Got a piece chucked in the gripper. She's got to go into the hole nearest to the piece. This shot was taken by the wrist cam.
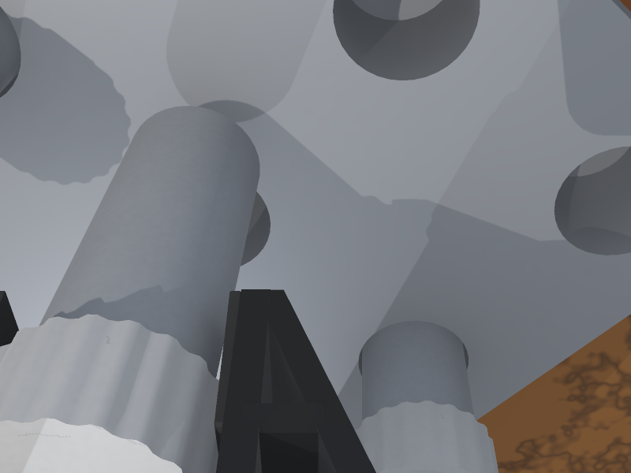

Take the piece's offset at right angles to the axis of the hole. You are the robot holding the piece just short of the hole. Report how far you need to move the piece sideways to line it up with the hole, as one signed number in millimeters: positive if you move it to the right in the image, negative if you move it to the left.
+5 mm
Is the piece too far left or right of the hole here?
left
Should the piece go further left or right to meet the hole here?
right
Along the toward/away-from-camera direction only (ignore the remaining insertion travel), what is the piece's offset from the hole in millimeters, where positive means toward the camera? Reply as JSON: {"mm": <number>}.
{"mm": 15}
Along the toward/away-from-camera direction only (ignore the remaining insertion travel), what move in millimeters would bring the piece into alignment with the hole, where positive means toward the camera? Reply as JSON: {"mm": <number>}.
{"mm": -15}
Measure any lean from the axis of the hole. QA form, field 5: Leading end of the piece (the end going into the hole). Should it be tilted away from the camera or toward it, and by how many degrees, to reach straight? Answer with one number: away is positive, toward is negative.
2°
